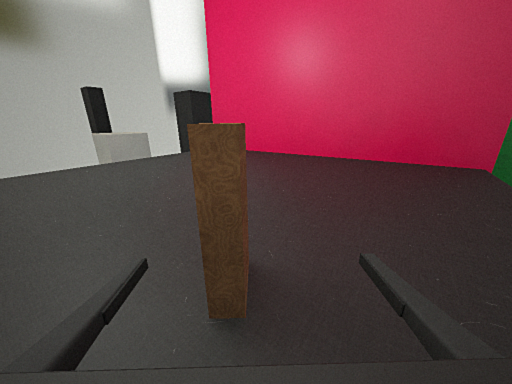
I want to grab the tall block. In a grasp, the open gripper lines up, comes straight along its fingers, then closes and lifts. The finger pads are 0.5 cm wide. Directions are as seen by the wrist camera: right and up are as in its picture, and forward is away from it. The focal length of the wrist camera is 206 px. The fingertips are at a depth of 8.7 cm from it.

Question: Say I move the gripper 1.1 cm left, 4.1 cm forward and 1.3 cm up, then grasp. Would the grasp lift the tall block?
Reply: Yes.

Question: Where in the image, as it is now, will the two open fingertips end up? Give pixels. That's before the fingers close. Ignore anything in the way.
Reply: (165, 218) and (309, 215)
